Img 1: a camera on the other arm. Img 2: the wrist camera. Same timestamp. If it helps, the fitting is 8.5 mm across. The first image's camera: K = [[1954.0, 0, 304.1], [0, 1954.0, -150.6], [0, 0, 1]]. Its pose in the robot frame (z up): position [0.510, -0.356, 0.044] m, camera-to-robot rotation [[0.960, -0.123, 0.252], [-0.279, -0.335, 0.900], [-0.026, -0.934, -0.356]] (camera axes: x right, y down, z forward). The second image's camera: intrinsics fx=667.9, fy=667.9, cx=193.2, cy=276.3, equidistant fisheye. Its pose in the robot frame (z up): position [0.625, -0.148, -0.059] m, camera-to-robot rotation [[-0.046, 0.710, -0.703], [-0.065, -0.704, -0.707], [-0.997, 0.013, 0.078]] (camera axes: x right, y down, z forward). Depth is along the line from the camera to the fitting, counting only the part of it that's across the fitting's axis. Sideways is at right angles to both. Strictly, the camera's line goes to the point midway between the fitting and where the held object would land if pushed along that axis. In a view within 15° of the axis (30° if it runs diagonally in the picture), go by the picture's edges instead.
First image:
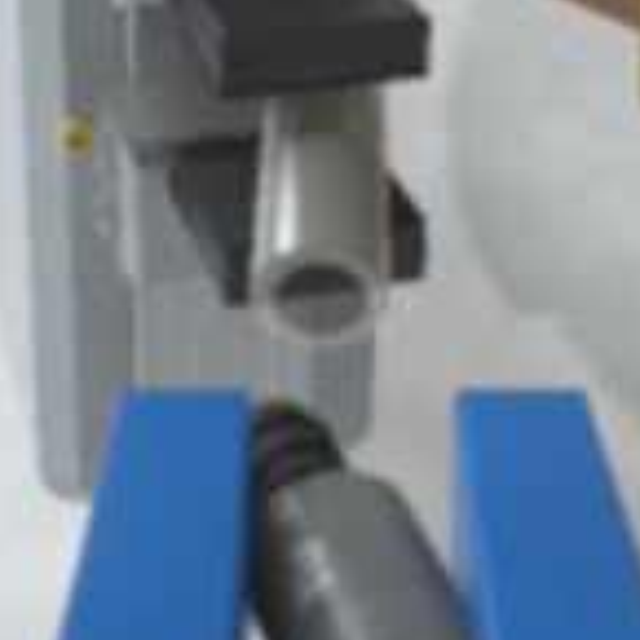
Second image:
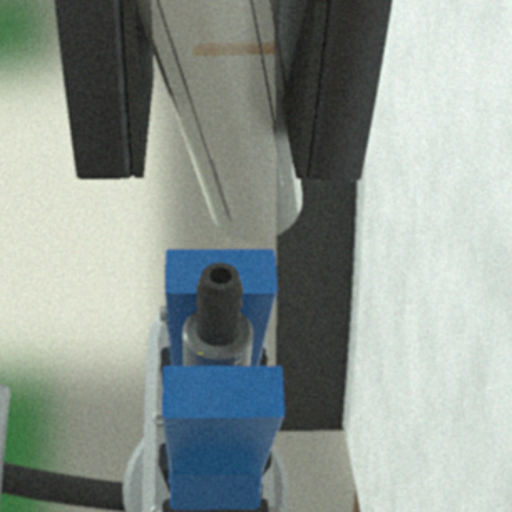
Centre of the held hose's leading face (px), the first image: (319, 299)
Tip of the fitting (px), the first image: (273, 435)
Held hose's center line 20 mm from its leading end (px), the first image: (324, 167)
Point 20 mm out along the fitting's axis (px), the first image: (214, 311)
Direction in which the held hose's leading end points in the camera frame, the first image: [-0.03, 0.48, -0.88]
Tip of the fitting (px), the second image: (220, 275)
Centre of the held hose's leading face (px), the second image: (255, 201)
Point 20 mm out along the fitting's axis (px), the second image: (223, 185)
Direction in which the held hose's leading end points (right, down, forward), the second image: [0.21, 0.44, 0.87]
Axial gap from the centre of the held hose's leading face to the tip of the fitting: 26.0 mm
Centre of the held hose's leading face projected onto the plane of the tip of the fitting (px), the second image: (245, 325)
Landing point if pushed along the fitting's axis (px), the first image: (410, 454)
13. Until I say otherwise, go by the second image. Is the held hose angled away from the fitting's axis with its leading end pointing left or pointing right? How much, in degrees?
10° right
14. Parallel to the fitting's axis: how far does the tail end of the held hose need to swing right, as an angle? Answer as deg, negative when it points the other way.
10
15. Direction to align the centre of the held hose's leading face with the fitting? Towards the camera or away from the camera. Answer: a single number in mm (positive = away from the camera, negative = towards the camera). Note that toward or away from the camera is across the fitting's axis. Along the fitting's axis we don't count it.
11.2
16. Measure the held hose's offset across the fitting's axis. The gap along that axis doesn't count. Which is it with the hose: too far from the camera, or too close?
Too close to the camera, 11.2 mm.
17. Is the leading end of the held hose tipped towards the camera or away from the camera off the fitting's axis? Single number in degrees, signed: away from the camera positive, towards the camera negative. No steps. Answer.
19
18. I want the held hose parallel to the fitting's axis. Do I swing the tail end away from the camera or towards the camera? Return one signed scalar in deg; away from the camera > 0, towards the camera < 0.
19
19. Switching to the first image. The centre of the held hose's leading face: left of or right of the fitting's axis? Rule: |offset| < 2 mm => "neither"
Right
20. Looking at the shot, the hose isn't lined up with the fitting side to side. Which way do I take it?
Left
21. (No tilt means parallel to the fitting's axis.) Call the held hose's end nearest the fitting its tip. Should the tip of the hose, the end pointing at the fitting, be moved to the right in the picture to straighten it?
Yes
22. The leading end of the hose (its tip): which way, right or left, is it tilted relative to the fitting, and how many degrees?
Left, 21°
